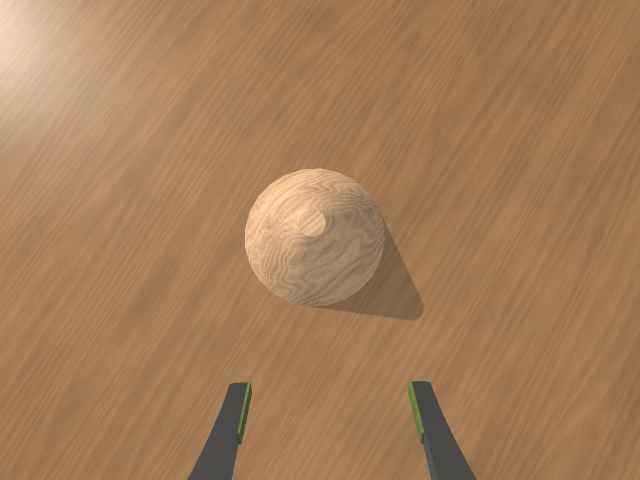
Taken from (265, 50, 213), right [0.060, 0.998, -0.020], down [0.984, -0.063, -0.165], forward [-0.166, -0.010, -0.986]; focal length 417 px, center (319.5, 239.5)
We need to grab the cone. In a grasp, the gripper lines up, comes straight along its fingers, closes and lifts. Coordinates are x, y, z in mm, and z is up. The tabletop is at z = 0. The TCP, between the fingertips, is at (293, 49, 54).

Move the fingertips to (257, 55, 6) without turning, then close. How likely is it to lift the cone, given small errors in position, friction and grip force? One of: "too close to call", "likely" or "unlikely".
unlikely

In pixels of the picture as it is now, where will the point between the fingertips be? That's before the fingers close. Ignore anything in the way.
(336, 291)
